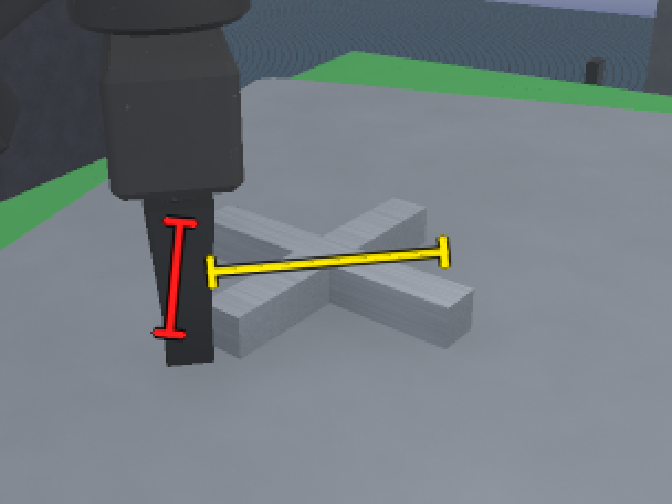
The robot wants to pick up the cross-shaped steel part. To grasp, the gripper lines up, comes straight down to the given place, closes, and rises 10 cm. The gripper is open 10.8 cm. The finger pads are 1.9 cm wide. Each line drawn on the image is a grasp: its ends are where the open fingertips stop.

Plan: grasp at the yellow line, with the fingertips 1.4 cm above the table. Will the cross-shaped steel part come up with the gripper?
Yes
